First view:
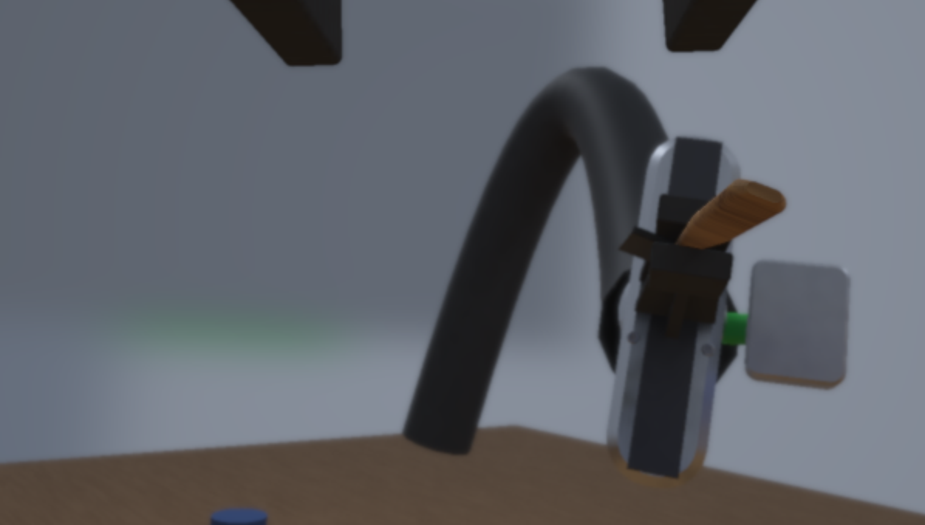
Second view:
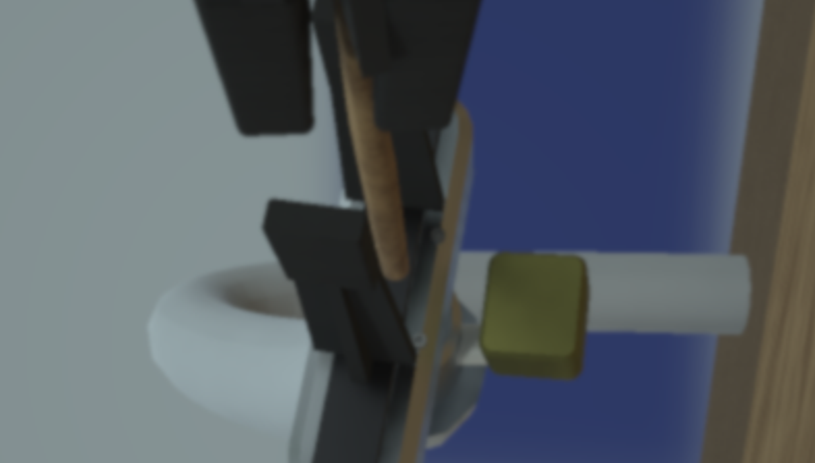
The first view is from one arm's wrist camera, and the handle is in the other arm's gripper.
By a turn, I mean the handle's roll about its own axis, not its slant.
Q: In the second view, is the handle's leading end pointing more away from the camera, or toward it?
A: Away
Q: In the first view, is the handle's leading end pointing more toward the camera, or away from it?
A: Toward
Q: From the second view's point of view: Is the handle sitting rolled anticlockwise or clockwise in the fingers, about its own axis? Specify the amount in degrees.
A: Anticlockwise, 11°
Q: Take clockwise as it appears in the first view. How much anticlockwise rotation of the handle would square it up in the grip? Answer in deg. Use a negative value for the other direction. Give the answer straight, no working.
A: 11
